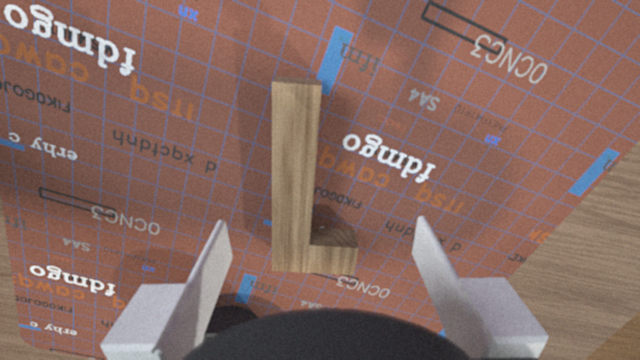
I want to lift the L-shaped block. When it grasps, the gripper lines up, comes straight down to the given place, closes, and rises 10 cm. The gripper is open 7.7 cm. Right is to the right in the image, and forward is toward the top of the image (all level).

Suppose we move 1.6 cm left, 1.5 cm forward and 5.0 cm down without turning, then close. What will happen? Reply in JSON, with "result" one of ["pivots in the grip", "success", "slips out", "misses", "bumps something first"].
{"result": "success"}
